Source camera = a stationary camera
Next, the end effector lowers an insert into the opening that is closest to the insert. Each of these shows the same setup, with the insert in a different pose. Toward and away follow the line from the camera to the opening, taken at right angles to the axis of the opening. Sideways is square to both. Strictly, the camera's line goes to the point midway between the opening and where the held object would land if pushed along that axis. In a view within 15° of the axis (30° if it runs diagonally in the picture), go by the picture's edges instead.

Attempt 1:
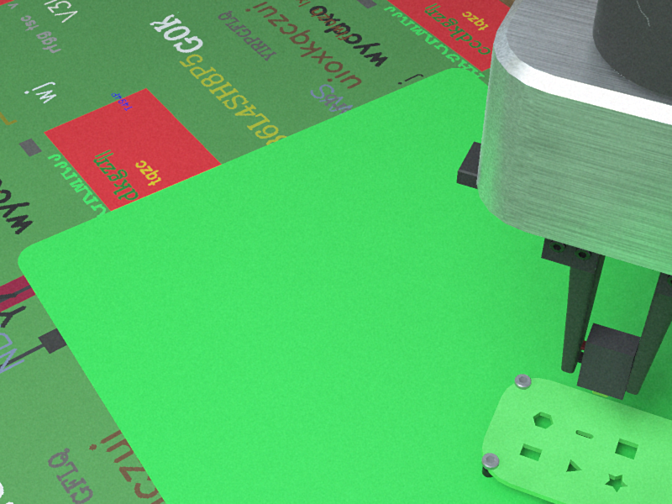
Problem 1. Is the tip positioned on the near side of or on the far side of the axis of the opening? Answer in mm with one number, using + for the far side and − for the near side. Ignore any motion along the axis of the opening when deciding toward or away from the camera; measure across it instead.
2.6
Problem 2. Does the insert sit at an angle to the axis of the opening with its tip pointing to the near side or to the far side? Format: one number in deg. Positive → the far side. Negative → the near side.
-2

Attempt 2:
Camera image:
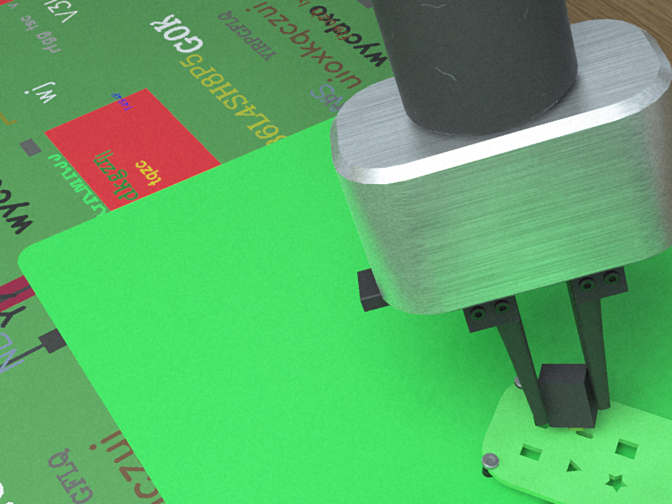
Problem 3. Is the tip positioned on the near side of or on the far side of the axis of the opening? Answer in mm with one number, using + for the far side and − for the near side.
0.3
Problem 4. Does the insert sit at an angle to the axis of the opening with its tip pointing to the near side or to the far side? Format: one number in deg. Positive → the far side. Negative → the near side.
-3
